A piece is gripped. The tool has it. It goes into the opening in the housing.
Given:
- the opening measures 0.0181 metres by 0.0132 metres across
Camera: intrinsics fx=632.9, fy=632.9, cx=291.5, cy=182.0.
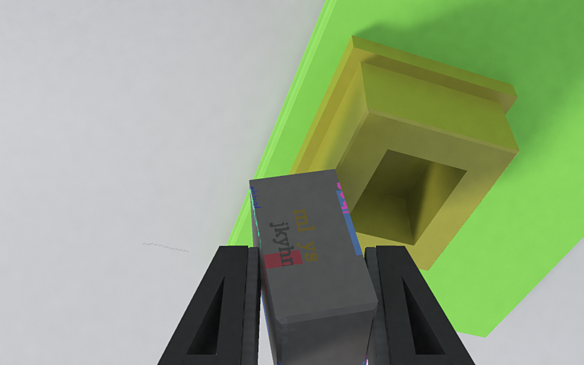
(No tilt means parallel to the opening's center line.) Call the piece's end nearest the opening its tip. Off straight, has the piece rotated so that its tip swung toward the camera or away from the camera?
Toward the camera
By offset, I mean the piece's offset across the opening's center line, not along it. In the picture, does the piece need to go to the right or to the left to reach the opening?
It needs to go to the right.
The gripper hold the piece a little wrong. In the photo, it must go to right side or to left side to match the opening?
Right side
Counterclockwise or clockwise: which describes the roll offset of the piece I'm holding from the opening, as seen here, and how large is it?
Counterclockwise, 19°.
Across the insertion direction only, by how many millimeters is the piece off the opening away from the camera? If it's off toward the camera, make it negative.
-3 mm
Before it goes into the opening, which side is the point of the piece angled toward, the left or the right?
It's angled toward the left.
